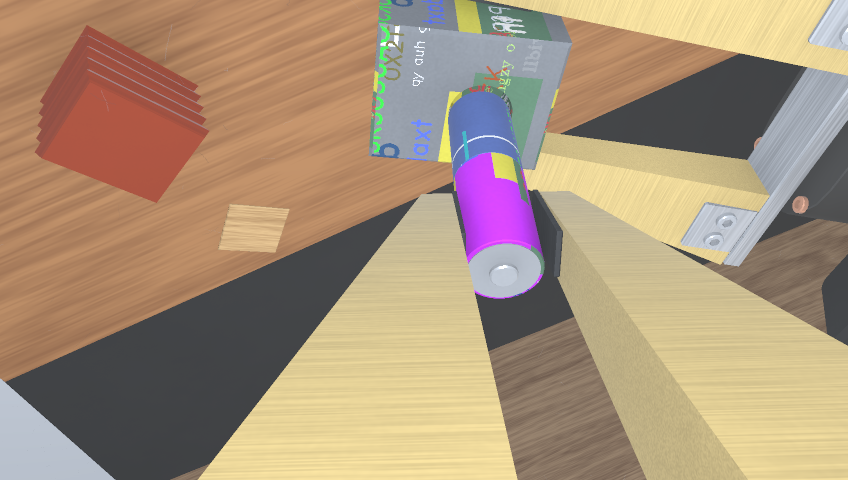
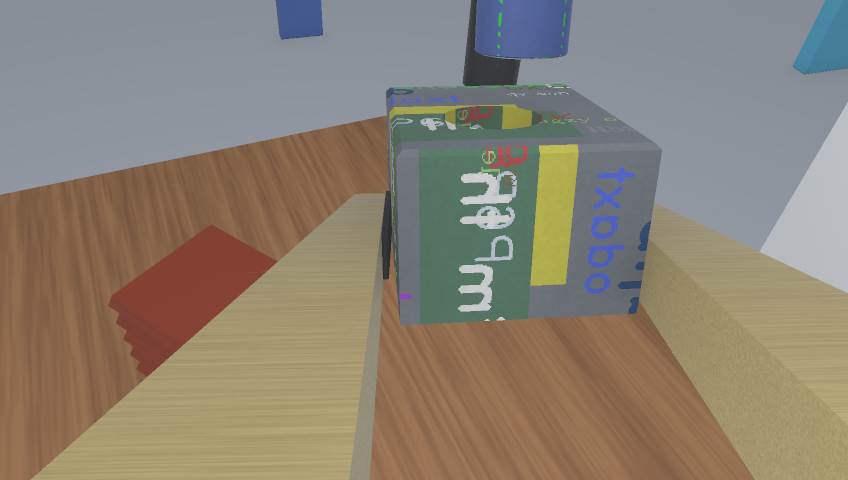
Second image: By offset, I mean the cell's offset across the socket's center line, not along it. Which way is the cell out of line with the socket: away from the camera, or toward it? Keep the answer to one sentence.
It is out of line away from the camera.
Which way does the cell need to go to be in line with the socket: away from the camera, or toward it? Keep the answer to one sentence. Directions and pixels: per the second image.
It needs to go toward the camera.
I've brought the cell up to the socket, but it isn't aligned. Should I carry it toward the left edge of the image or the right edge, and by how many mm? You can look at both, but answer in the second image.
The left edge, 3.9 mm
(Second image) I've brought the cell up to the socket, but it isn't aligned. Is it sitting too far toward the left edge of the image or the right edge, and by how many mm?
The right edge, 3.9 mm
